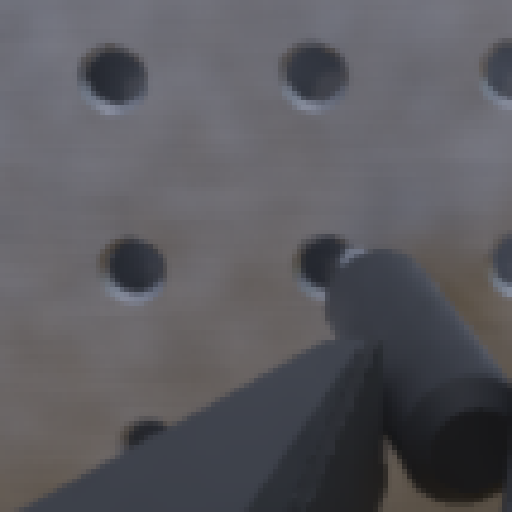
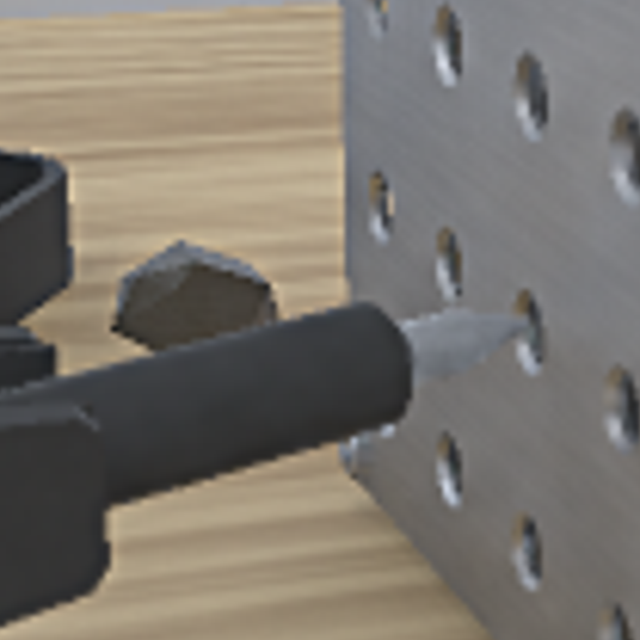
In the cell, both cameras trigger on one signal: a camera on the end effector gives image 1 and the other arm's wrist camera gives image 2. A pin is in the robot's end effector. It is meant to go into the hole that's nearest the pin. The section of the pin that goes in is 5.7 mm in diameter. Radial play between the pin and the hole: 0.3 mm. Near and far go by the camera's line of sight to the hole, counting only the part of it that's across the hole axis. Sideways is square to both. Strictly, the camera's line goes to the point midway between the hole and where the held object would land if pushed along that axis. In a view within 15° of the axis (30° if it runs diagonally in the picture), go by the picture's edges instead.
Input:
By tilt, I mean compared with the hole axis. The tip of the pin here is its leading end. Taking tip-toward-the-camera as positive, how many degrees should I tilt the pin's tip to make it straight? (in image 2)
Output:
18.7 degrees
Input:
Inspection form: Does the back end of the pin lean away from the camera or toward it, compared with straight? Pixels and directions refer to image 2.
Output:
The back end leans 18.7° toward the camera.
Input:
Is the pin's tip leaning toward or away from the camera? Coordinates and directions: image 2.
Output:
It's leaning away from the camera.
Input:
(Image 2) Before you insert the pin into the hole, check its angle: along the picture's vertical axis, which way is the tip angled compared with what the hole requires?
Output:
Up
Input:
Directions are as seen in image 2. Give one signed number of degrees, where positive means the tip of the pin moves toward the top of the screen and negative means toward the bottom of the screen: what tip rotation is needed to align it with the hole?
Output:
-7.0
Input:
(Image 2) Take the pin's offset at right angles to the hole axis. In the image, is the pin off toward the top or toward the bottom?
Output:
Top
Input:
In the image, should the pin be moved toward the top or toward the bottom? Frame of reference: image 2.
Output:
Bottom
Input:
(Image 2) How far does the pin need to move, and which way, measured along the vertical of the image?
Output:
1.0 mm toward the bottom
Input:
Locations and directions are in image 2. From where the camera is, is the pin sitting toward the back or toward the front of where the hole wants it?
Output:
front
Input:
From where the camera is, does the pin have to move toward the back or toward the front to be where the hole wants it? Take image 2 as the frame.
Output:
back
